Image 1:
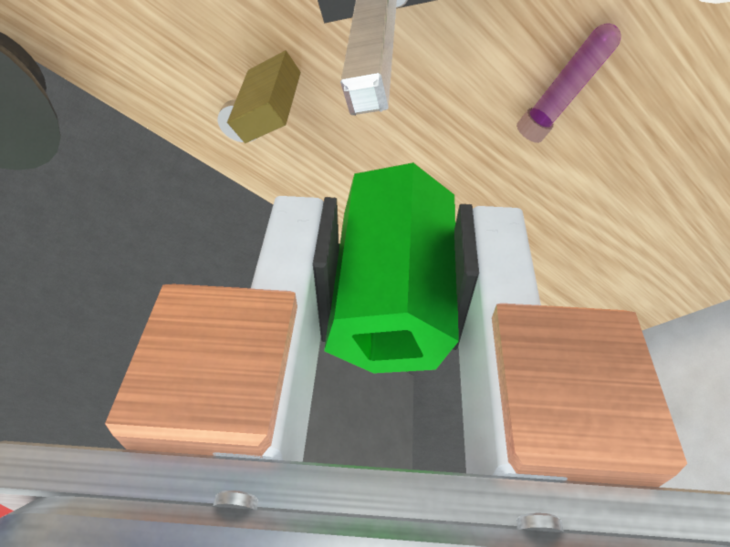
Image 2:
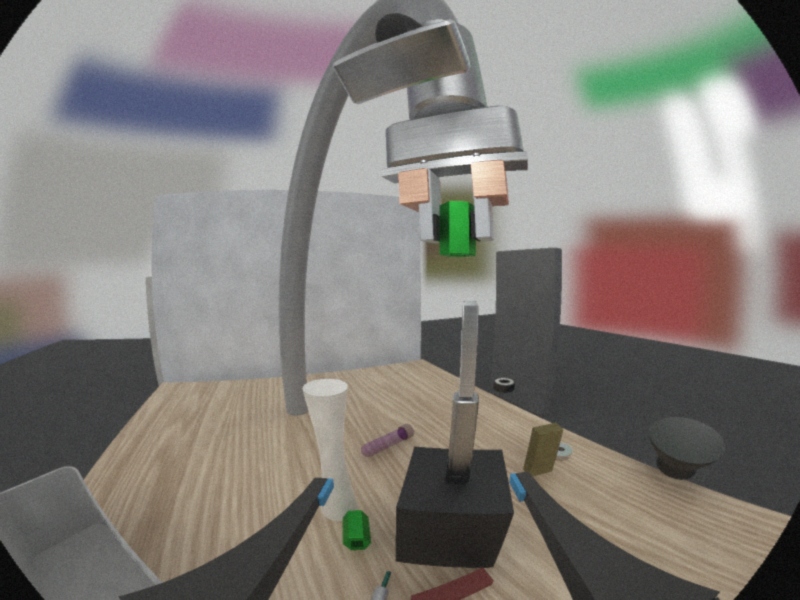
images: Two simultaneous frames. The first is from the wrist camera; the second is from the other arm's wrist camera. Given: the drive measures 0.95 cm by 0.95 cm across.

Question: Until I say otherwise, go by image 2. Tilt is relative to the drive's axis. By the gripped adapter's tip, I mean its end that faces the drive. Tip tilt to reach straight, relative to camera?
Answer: 2.6° away from the camera.
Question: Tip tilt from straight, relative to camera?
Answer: 2.6° toward the camera.
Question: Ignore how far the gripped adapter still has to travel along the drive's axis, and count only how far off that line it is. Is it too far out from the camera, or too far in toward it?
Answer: Too far out from the camera, 6.5 mm.
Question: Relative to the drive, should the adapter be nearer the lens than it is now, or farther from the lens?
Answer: Nearer
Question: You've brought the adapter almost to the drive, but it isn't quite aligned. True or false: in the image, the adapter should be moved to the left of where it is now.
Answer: False
